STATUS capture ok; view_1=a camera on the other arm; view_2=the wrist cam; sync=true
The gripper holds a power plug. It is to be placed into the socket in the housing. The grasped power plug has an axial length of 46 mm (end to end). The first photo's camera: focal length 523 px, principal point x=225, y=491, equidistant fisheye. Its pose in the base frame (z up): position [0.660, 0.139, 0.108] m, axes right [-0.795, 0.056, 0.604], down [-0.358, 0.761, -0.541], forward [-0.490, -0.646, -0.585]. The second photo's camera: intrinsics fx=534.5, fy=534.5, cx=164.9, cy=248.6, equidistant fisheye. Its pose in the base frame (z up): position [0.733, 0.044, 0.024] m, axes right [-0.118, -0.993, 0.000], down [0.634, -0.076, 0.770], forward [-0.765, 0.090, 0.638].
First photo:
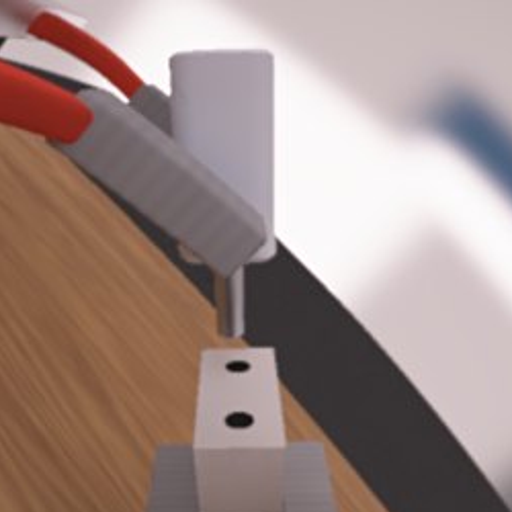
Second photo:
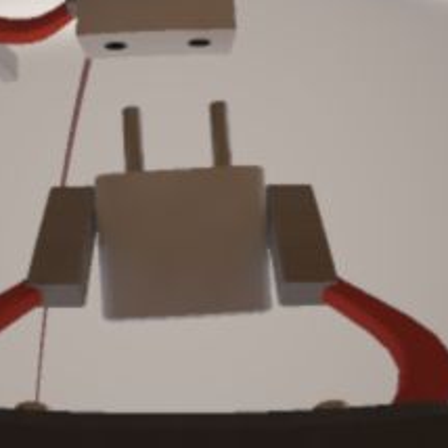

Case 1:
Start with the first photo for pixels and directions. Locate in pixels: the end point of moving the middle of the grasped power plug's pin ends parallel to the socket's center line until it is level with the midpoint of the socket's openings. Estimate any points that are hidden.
x=232, y=381
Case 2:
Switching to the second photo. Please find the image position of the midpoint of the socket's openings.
x=157, y=44
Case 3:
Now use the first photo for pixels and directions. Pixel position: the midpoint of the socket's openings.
x=238, y=391
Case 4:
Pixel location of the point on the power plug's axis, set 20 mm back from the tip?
x=227, y=207
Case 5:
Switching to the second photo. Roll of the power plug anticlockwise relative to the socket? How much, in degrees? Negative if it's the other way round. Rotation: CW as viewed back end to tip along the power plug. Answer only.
0
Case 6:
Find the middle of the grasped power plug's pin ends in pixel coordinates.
x=174, y=104
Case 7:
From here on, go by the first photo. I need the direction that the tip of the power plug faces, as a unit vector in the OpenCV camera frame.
[0.03, 0.74, 0.67]
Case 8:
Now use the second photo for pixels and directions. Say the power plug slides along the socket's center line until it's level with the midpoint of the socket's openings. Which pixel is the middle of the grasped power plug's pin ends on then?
x=172, y=41
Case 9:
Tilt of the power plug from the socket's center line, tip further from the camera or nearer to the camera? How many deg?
0°
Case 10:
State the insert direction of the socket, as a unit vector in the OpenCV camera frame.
[-0.02, -1.00, -0.01]
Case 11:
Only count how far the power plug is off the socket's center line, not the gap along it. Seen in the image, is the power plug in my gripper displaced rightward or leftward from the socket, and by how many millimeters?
Rightward, 3.6 mm
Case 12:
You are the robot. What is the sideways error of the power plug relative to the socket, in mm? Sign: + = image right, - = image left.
+3.6 mm
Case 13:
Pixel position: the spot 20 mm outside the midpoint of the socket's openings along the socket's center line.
x=159, y=128
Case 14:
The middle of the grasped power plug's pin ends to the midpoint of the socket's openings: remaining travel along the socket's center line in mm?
15.0 mm
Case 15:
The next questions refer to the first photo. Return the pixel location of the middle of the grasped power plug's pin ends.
x=230, y=313
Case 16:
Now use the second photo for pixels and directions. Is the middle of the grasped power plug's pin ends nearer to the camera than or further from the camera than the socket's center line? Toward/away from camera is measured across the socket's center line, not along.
Nearer
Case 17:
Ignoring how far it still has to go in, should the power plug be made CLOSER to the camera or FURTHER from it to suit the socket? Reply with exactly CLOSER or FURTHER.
FURTHER
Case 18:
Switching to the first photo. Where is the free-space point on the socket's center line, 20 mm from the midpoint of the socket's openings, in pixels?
x=236, y=295
